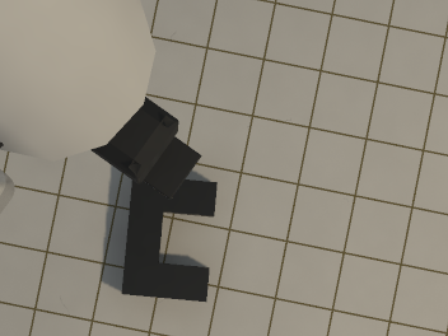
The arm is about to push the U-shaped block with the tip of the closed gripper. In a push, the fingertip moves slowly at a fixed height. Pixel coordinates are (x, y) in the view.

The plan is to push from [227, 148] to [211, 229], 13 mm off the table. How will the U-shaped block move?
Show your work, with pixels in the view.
In the view, it goes mostly down.
The center of mass is at [163, 237].
The push's line passes right of the center of mass.
Pushing down, right of the center of mass, turns it clockwise.
Answer: It slides, and turns clockwise by about 20° (seen from above).
